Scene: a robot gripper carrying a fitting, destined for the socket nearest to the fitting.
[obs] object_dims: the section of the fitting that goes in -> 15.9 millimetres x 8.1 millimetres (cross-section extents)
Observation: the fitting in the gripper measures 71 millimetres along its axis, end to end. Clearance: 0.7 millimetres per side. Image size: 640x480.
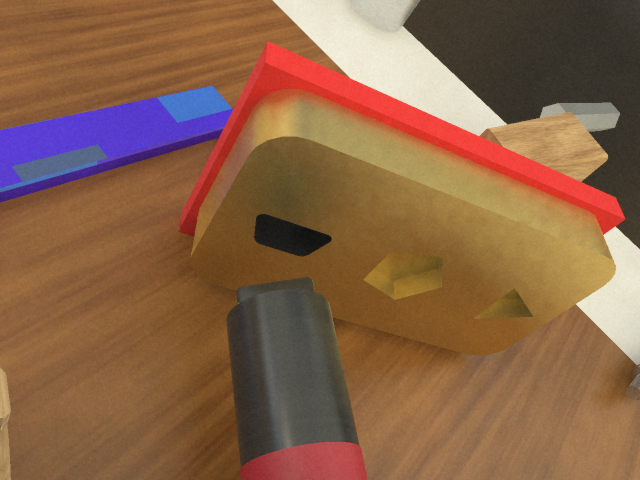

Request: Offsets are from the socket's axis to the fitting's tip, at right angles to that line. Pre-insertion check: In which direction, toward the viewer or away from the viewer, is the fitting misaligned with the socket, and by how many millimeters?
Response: Away from the viewer, 5.5 mm
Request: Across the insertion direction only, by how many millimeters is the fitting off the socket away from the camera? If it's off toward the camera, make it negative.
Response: +5.5 mm
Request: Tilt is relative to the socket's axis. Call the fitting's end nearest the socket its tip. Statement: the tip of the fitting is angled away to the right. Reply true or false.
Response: false
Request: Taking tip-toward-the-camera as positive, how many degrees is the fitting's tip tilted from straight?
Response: 4.5 degrees
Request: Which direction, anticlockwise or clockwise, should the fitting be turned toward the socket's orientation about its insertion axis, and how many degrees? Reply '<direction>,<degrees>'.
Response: clockwise,27.3
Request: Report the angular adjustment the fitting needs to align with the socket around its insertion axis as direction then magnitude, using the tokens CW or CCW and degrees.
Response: CW 27.3
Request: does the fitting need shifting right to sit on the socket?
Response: yes
